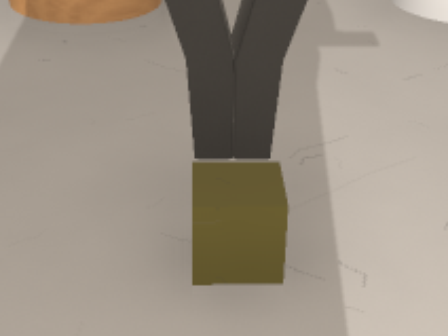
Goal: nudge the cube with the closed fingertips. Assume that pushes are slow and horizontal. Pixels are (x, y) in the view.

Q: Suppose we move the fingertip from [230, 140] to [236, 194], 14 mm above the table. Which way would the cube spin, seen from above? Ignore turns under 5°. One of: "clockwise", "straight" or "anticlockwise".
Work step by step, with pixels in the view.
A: In the view, it goes mostly down.
The center of mass is at [237, 221]. Projected to the push's height, it's at [237, 210].
The push's line passes through the center of mass.
Pushing down, through the center of mass, slides it with almost no turn.
Answer: straight
